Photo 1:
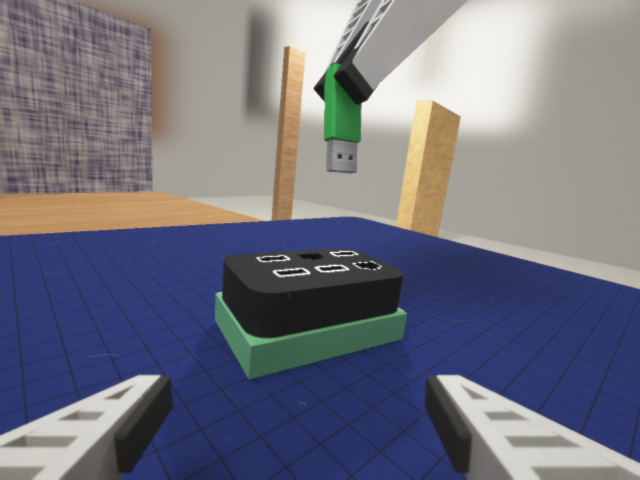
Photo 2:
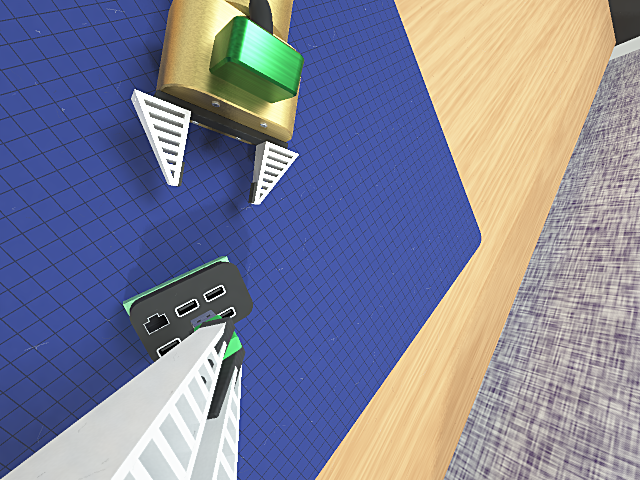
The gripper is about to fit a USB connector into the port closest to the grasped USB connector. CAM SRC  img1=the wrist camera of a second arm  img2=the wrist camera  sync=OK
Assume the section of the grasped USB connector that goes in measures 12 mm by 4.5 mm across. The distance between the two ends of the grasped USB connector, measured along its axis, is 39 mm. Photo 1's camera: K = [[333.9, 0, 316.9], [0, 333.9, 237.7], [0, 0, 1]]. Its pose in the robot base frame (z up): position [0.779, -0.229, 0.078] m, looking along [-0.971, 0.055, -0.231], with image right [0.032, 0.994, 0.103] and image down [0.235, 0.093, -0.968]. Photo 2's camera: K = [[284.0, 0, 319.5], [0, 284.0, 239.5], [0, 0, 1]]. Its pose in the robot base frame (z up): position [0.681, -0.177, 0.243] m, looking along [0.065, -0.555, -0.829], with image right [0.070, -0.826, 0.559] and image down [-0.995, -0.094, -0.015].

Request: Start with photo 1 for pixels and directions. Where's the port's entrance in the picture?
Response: [332, 268]
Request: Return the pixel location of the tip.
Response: [341, 172]
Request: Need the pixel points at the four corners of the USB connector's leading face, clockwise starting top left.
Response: [326, 171], [332, 170], [357, 172], [350, 173]
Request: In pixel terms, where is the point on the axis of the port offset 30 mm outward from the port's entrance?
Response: [340, 199]
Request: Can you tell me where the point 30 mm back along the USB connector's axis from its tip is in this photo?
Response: [343, 95]
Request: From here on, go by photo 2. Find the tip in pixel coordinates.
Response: [202, 318]
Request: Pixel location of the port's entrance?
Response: [187, 307]
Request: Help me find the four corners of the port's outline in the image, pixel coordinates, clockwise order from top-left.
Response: [176, 309], [194, 299], [198, 306], [179, 316]
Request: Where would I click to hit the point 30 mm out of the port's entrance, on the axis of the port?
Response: [196, 317]
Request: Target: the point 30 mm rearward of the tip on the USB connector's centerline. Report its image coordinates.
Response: [220, 340]
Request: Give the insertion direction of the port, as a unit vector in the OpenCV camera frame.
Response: [-0.56, 0.02, 0.83]
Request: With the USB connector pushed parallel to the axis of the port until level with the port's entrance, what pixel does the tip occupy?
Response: [189, 305]
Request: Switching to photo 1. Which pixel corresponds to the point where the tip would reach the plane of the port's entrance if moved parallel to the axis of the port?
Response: [330, 269]
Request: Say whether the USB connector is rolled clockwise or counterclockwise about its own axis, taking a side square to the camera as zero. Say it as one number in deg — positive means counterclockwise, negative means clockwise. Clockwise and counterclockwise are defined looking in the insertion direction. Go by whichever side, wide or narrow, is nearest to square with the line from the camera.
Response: +35
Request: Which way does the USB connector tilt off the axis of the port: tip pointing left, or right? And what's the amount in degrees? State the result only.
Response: right, 6°
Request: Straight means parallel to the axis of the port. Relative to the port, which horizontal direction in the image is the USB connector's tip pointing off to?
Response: Right
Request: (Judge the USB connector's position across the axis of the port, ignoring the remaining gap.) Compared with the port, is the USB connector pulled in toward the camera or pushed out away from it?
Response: Pulled in
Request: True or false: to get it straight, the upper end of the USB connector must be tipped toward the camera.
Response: True
